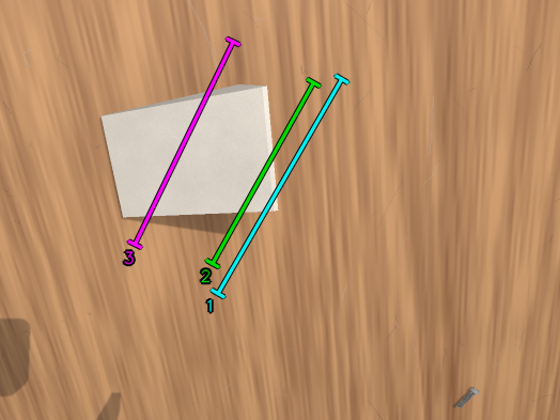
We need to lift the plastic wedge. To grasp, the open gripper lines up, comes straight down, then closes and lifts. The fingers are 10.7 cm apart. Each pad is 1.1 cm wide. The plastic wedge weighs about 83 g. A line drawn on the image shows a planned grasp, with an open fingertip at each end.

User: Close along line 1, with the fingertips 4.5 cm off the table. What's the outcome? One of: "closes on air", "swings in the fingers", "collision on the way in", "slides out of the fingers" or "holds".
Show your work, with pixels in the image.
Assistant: Open fingertips: (217, 293) and (341, 79)
Way in: clear.
Between the pads: nothing. They close 0.3 cm short of it.
Answer: closes on air
